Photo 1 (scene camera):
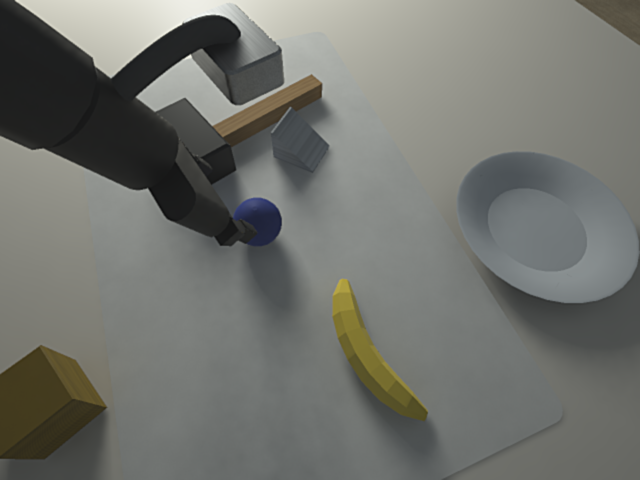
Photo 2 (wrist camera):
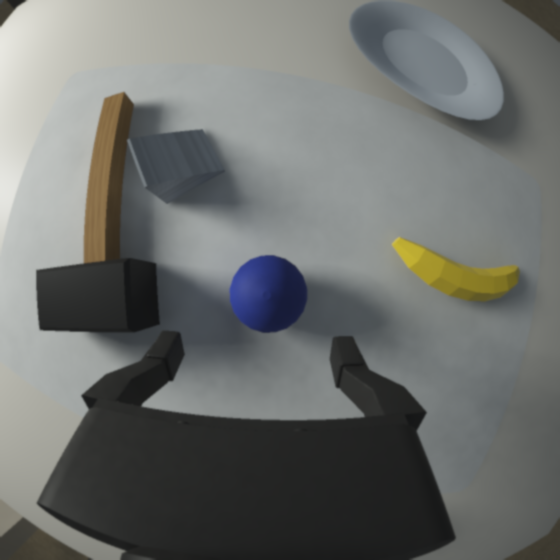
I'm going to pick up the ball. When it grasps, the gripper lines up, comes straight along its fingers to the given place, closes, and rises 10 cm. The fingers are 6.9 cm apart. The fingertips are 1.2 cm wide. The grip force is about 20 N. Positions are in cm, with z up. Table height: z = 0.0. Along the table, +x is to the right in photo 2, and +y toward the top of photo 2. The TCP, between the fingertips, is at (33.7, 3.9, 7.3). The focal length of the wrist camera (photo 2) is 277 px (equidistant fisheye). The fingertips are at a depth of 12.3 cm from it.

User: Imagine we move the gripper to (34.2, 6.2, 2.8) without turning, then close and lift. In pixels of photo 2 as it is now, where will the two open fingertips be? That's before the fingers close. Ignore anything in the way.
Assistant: (214, 293) and (326, 295)

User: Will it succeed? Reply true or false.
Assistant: true

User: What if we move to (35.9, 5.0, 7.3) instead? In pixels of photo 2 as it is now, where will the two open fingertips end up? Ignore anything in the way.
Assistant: (227, 322) and (375, 324)

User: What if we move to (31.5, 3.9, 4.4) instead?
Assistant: (164, 332) and (281, 337)
